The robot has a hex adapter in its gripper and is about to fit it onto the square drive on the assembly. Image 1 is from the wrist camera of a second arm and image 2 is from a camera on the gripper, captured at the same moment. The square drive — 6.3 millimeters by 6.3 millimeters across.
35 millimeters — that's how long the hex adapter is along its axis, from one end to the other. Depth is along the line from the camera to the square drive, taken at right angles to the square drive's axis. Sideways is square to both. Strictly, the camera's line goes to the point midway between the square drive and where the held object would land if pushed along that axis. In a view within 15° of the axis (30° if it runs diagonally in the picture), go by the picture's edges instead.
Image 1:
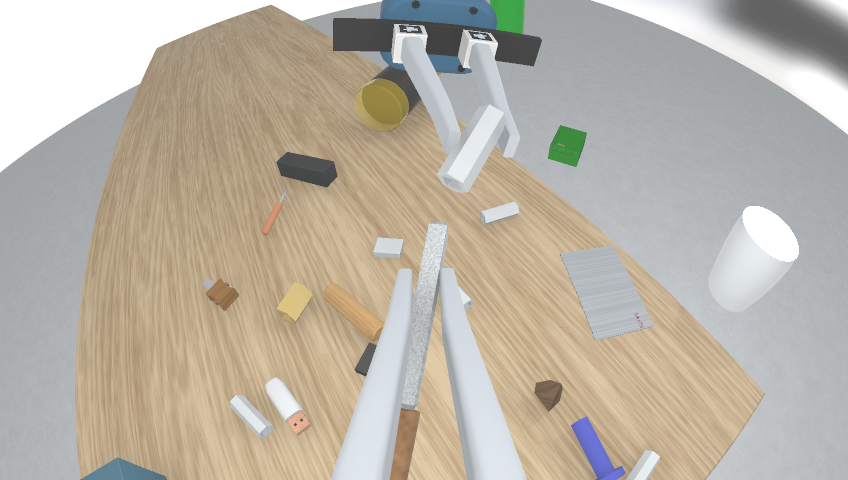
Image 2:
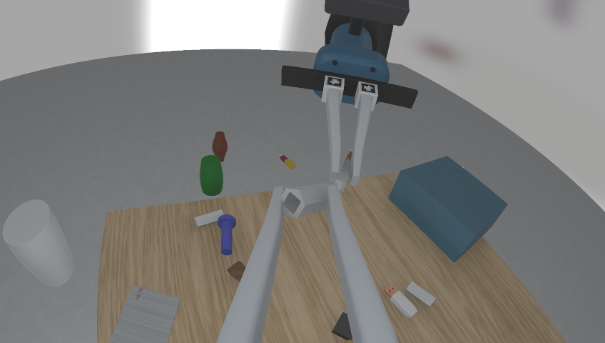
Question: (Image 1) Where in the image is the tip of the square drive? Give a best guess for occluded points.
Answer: [439, 224]
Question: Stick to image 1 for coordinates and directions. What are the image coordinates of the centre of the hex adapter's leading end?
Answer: [452, 183]
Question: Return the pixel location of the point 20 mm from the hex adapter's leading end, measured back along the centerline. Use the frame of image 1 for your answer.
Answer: [476, 142]
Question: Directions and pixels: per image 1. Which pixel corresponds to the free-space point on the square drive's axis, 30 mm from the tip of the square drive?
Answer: [452, 155]
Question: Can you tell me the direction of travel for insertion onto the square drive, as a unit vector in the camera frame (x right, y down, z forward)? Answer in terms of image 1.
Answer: [-0.18, 0.90, -0.39]
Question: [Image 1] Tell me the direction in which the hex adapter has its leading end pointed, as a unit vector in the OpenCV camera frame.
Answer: [-0.50, 0.84, -0.21]
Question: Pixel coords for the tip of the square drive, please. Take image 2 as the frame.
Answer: [338, 186]
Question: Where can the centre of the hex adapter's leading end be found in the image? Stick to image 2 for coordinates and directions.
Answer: [330, 194]
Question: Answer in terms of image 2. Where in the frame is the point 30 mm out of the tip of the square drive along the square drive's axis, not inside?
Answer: [329, 205]
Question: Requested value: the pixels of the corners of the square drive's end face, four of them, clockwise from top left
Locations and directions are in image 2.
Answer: [336, 181], [344, 184], [341, 192], [333, 189]
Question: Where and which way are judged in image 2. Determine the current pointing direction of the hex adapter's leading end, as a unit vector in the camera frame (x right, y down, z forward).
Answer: [0.56, -0.03, 0.83]
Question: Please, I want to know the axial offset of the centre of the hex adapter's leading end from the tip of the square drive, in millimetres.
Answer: 17.1
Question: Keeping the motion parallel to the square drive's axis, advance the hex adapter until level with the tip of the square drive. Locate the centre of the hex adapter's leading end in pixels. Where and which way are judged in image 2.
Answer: [335, 185]
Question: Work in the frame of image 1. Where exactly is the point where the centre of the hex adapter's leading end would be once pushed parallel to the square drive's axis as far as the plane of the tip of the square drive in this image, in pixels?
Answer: [445, 225]
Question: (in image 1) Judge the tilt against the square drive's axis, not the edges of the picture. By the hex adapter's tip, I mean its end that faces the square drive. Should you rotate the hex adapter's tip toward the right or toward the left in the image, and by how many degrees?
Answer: Toward the right, 19°
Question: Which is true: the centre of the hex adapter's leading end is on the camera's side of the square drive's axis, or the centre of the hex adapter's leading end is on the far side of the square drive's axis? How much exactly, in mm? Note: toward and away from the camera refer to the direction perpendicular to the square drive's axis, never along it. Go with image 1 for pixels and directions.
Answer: 0.4 mm to the camera's side
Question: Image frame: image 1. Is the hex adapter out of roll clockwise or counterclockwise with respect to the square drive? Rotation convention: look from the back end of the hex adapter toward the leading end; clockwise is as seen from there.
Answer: clockwise
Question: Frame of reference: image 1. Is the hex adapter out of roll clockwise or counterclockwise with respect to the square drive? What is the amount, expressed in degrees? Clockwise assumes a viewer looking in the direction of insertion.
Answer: 11° clockwise
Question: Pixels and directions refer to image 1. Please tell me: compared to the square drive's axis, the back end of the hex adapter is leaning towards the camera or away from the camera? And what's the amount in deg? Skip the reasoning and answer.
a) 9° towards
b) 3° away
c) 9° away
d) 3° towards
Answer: a
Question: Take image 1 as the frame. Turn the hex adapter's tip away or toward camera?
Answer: toward
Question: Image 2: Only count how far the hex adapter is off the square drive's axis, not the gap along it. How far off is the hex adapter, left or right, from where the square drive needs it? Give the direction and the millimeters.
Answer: 1.9 mm left
